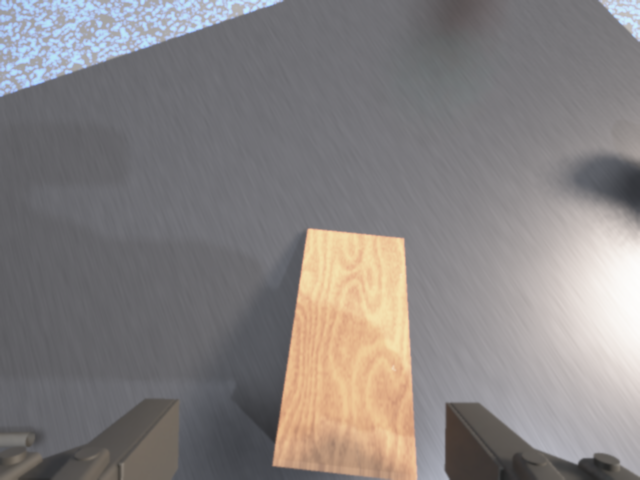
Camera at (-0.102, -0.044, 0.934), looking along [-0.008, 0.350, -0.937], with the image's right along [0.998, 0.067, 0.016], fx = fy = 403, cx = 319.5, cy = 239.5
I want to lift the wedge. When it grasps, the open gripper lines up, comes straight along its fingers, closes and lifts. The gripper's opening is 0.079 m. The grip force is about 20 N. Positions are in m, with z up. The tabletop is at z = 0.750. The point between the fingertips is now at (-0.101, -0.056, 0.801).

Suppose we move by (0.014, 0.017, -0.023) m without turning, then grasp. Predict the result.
It's held firmly, and lifts cleanly.
